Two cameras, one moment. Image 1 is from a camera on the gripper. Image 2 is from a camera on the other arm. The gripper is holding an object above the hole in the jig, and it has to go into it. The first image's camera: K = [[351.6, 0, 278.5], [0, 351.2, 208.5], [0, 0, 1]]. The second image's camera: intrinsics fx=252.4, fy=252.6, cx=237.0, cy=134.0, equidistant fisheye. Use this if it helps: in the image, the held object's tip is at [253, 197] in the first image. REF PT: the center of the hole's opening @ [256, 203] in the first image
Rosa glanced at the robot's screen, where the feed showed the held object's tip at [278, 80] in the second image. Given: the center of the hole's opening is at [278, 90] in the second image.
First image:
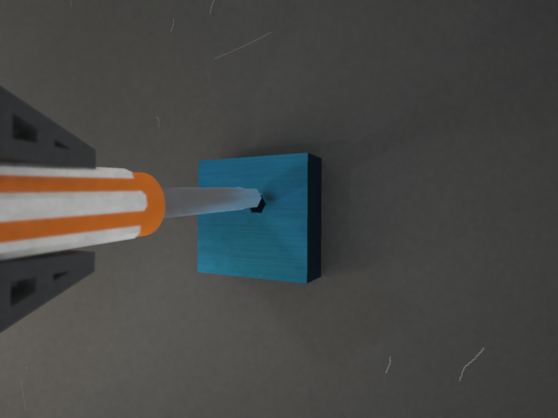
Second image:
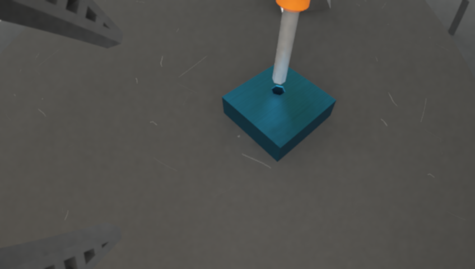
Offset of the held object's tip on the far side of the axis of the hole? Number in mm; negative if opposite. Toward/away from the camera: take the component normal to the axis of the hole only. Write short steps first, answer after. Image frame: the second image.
The second image: tip at [278, 80], hole at [278, 90]
The first image: tip at [253, 197], hole at [256, 203]
Let g be the gap along the axis, d the offset away from the second image's camera, and s the offset to the right in the second image
s ≈ -0.5 mm
In the second image it looks 6.8 mm out along the axis: 0.71 g + 0.71 d = 6.8
In the first image it looks 1.4 mm out along the axis: 0.51 g - 0.65 d - 0.57 s = 1.4
Solving: g = 6.3 mm, d = 3.2 mm
Answer: 3.2
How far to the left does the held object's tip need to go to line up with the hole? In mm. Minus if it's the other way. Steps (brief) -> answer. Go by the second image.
Tip at [278, 80], hole at [278, 90]
Gap along the axis ≈ 6.4 mm
Pushed straight in, it lands at [277, 86]
Its miss has a component of 0.7 px to the left
Scale that way ≈ 1.43 px/mm
Offset = 0.7 / 1.43 = 0.5 mm
Answer: -0.5
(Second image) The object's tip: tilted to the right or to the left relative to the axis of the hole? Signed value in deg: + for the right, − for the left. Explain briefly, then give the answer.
Tip at [278, 80]
50 mm back along its center line: [289, 18]
If it were straight, that would be at [285, 15]
The difference has a component of 4.8 px to the right
At about 1.81 px/mm, that's 4.8 / 1.81 = 2.7 mm
Its rear end leans asin(2.7 / 50) = 3° that way, so its tip points to the left
Answer: -3
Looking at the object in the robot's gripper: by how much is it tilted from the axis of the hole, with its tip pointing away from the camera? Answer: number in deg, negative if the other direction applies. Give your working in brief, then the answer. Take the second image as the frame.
Tip at [278, 80]
50 mm back along its center line: [289, 18]
If it were straight, that would be at [285, 15]
The difference has a component of 1.7 px nearer to the camera
At about 0.83 px/mm, that's 1.7 / 0.83 = 2.0 mm
Its rear end leans asin(2.0 / 50) = 2° that way, so its tip points further from the camera
Answer: 2
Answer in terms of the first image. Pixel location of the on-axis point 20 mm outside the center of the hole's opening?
[230, 202]
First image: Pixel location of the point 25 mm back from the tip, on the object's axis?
[218, 199]
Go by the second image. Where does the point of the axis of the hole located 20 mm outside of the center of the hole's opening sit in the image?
[280, 68]
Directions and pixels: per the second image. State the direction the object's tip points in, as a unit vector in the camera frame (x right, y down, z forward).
[-0.01, 0.53, 0.85]
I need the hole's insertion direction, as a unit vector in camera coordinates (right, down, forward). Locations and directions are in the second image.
[0.04, 0.57, 0.82]
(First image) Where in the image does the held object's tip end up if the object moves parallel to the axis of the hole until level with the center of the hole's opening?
[260, 198]
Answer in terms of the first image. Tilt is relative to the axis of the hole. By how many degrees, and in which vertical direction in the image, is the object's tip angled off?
4° up
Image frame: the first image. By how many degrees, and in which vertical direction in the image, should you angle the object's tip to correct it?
4° down
